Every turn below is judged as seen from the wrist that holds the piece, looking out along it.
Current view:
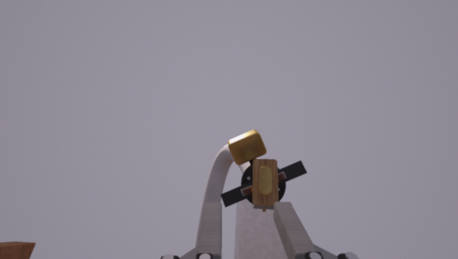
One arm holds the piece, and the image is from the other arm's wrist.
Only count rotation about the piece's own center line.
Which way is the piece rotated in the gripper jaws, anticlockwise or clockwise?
anticlockwise

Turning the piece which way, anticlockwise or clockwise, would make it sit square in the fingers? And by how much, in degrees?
clockwise, 24°
